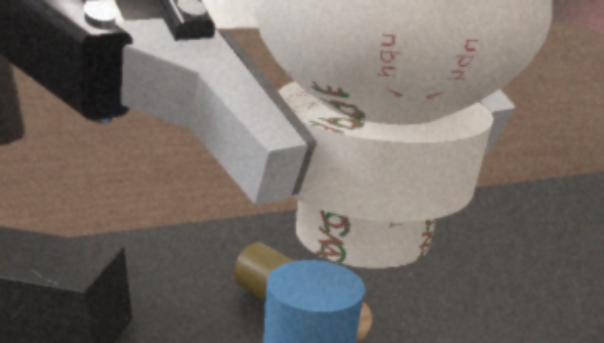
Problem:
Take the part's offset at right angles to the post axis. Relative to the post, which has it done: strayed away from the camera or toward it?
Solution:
away
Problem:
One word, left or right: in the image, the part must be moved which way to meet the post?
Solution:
left
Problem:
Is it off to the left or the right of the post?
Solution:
right
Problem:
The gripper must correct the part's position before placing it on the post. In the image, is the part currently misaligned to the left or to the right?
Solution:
To the right
